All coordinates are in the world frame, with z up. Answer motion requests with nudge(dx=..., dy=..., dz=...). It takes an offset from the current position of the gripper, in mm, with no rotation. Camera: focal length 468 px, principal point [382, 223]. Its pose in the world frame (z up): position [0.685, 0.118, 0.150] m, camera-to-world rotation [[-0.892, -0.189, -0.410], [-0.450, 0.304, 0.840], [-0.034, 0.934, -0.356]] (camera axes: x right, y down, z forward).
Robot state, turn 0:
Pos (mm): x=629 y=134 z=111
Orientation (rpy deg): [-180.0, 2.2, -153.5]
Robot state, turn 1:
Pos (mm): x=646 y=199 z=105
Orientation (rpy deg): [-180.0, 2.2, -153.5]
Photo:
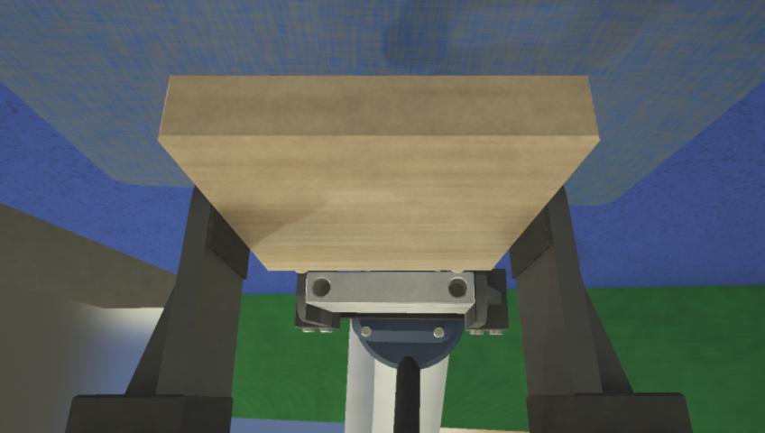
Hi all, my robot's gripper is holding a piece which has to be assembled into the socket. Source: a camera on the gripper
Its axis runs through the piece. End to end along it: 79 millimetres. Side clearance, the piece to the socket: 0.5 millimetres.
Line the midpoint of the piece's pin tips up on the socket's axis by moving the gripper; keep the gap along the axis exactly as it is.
nudge(dx=-1, dy=0, dz=4)
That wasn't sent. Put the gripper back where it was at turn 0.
nudge(dx=-17, dy=-65, dz=6)
